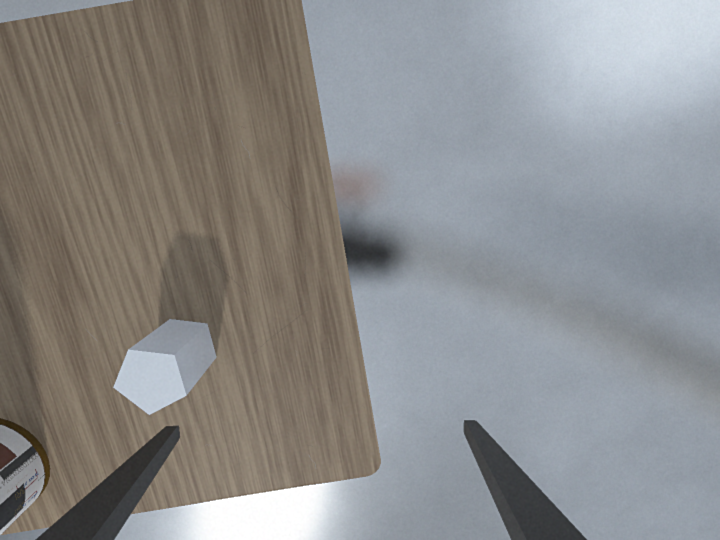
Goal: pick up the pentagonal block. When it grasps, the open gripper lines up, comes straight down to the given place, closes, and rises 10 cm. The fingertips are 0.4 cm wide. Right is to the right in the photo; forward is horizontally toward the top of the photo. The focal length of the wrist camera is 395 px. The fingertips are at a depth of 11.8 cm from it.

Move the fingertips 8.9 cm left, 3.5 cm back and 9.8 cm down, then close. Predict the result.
A finger catches its edge, and pushes it aside.

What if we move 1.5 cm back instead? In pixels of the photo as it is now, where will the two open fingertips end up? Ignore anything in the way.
[184, 474] and [461, 468]

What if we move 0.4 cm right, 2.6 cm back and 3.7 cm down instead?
[233, 434] and [443, 430]
